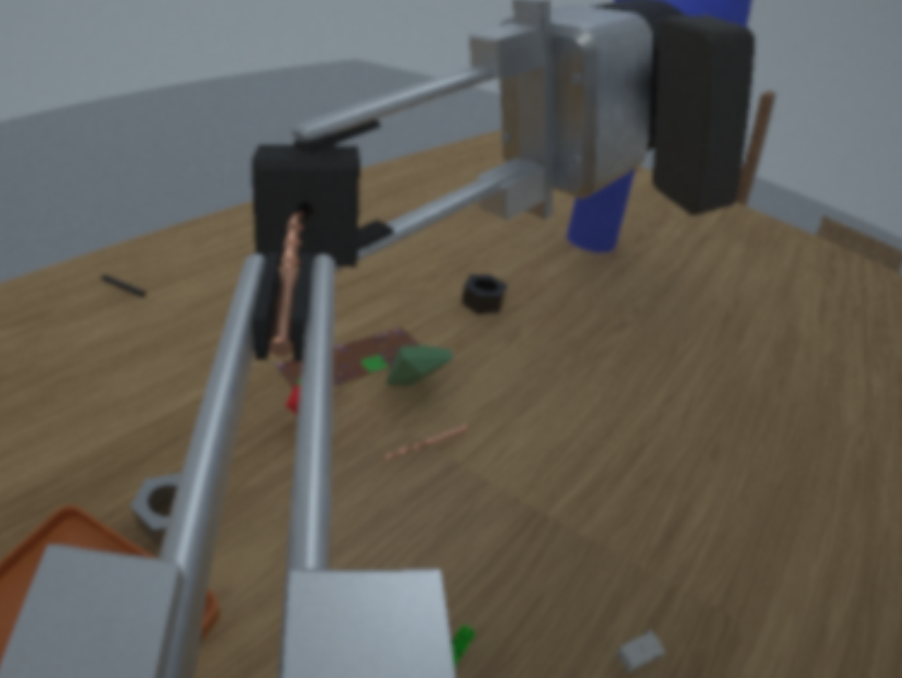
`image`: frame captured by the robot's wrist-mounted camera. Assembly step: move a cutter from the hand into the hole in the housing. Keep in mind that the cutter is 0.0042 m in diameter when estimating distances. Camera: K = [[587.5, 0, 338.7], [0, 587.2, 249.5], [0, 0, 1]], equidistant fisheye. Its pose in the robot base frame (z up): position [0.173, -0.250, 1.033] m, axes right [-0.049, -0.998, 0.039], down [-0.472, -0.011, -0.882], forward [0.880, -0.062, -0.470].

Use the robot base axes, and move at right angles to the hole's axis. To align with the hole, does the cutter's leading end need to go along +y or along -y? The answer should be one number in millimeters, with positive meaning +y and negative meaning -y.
-1.9

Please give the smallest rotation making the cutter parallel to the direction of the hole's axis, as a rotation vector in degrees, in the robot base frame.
[0, -1, -1]

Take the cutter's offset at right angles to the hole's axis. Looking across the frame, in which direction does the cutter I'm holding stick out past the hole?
To the left.

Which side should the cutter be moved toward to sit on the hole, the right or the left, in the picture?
right

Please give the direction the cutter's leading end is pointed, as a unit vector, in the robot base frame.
[1.00, -0.03, -0.08]
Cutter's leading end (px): [297, 217]
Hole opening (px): [304, 210]
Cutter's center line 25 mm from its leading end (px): [292, 253]
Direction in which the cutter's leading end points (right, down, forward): [-0.02, -0.40, 0.92]
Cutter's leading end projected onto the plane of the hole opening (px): [297, 212]
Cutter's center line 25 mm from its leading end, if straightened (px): [291, 255]
